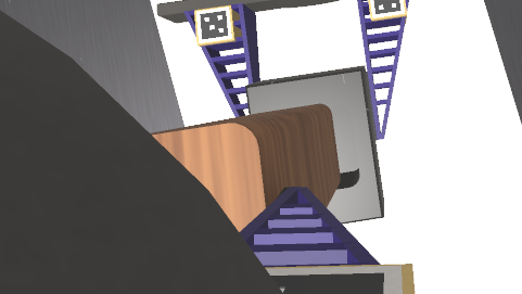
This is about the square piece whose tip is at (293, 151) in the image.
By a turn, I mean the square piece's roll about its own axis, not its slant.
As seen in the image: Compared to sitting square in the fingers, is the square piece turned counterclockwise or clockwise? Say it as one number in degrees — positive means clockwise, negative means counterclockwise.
-7
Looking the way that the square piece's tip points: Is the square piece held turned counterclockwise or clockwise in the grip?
Counterclockwise
